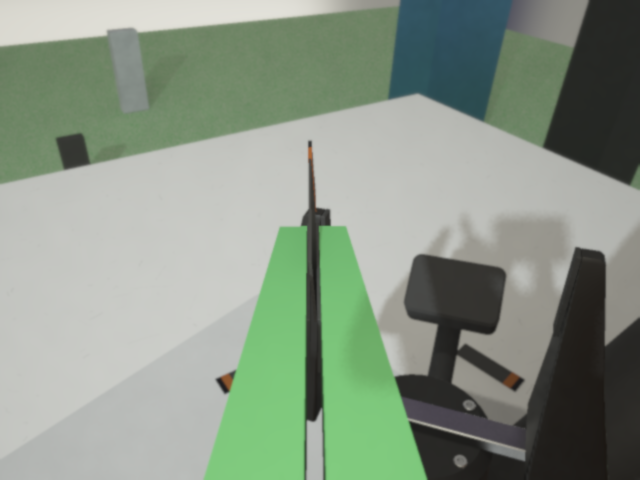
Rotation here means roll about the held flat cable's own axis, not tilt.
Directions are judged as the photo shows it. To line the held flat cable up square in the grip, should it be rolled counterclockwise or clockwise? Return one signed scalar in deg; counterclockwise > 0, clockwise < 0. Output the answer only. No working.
-4

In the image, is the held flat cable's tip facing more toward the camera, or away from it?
away
